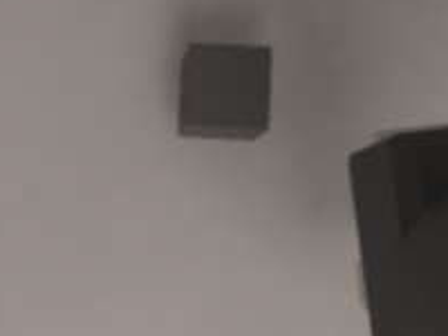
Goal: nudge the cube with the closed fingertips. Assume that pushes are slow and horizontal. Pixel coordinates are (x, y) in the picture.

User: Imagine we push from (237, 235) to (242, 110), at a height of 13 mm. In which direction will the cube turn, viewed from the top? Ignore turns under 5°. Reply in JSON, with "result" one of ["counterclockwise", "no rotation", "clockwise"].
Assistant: {"result": "counterclockwise"}
